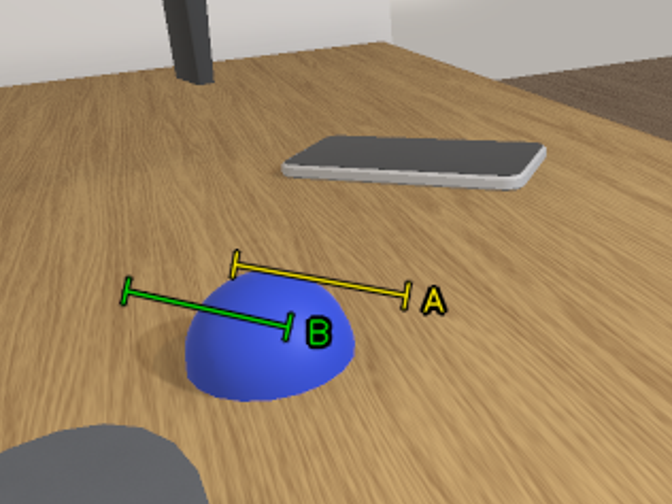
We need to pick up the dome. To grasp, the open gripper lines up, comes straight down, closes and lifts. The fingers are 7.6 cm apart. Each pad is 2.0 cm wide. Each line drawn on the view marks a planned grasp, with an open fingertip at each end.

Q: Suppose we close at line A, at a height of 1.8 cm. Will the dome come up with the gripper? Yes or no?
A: No
